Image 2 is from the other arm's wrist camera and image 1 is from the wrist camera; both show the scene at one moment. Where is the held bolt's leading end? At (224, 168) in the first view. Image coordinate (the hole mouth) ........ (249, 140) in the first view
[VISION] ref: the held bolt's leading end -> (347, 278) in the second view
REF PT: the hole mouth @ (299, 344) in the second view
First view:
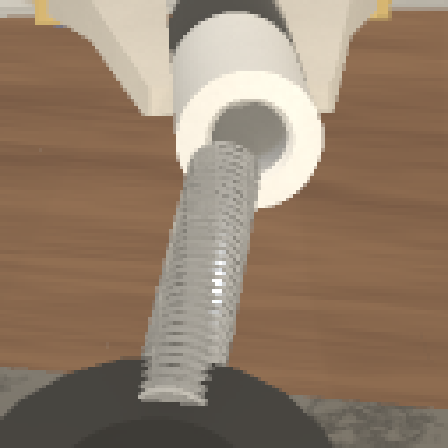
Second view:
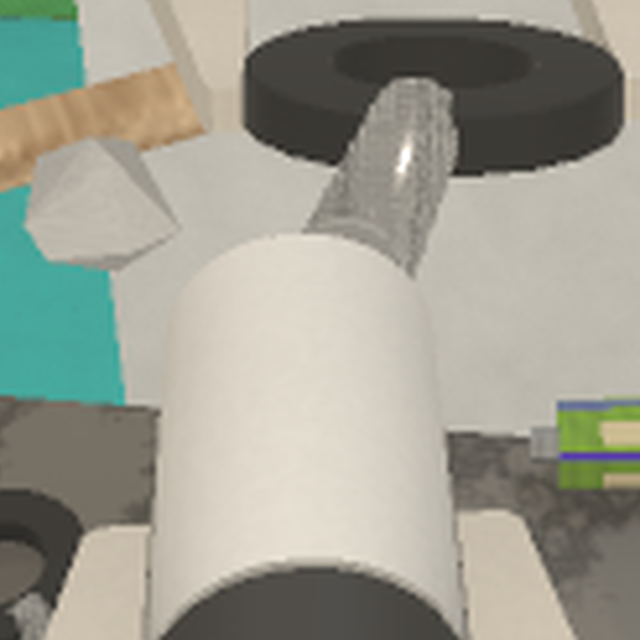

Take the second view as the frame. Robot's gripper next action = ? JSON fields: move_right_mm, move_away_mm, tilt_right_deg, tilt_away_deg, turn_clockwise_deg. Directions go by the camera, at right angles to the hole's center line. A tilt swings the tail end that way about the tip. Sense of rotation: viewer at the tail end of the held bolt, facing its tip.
{"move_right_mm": -3.2, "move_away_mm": -0.7, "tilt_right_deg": -11, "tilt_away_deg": -19, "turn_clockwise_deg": 0}
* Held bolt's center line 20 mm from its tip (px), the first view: (197, 302)
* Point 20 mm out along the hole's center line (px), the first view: (265, 210)
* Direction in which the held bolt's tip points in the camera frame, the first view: [0.13, -0.50, 0.85]
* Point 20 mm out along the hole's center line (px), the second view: (295, 150)
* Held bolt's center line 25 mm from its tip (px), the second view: (400, 160)
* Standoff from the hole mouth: 7 mm
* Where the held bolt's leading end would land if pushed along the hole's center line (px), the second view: (352, 351)
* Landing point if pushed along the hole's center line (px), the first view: (221, 146)
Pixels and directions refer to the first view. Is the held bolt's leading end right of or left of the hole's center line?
Left
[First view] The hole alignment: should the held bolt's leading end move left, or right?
Right
